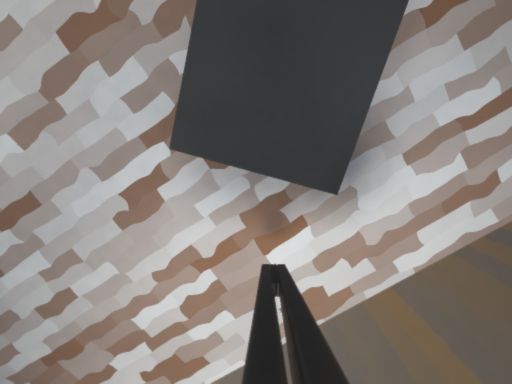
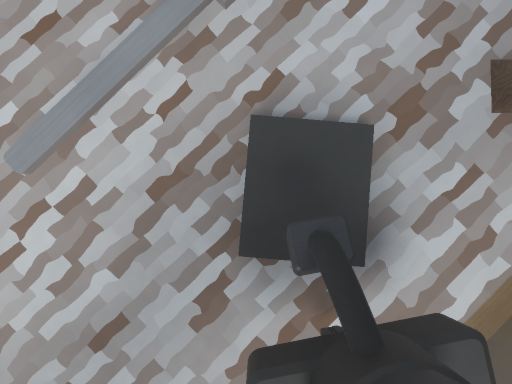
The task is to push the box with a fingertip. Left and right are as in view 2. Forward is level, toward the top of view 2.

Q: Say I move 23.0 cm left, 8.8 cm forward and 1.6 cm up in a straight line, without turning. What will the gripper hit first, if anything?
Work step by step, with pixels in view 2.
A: Path of the gripper's tip: (329, 332) to (24, 217)
Height above the table: 3.1 cm to 4.6 cm
Nothing is in the way.
Answer: Nothing
